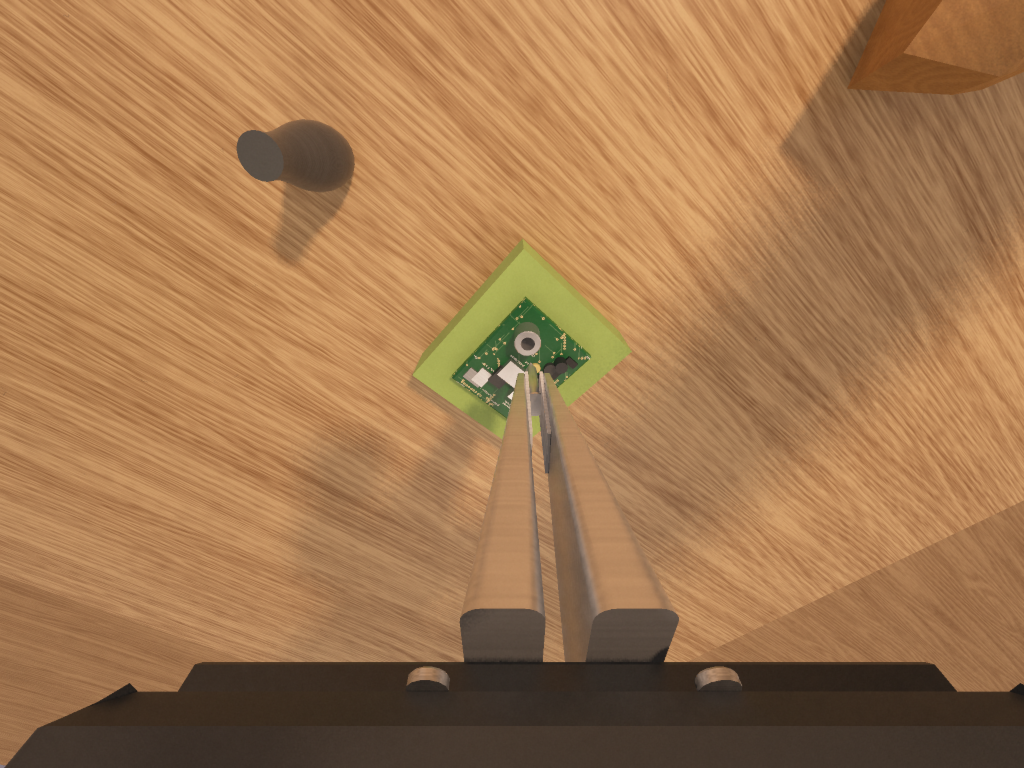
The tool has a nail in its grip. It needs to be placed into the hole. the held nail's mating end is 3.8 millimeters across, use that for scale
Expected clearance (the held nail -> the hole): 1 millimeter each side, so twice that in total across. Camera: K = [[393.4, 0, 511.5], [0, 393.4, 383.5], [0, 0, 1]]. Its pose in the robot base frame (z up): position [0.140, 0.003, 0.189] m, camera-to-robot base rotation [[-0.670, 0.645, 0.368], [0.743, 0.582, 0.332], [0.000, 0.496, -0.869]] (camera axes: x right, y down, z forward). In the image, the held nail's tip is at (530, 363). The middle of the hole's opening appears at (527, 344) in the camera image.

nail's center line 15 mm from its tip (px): (532, 382)
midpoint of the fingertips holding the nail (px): (533, 389)
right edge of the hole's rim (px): (534, 343)
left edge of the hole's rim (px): (520, 344)
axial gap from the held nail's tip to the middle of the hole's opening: 16 mm
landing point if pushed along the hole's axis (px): (529, 345)

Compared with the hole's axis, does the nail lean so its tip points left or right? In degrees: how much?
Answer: 0.1 deg left

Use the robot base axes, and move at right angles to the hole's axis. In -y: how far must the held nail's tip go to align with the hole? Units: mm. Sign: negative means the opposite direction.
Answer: +1

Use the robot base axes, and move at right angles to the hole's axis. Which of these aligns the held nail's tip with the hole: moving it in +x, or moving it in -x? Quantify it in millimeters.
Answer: 0 mm

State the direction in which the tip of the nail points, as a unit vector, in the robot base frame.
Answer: [0.01, 0.00, -1.00]

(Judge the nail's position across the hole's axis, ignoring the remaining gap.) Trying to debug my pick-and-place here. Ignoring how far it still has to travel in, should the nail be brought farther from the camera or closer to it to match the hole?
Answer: Closer

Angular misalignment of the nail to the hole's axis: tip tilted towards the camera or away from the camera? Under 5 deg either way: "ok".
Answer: ok

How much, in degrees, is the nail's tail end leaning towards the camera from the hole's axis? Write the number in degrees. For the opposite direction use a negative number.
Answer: +0.3

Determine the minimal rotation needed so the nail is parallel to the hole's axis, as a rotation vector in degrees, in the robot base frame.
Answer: [0, 0, 0]

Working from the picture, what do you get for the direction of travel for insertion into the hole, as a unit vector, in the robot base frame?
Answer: [0.00, 0.00, -1.00]
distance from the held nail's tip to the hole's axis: 1 mm
